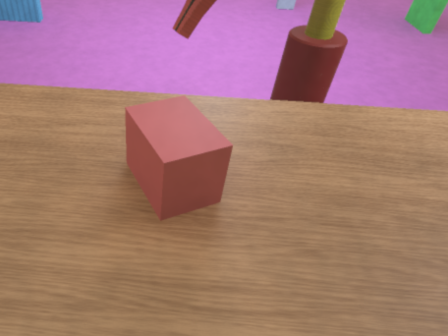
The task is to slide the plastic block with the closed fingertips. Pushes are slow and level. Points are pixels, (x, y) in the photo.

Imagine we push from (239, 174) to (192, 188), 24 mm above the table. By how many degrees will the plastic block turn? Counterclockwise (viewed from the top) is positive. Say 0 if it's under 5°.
-29
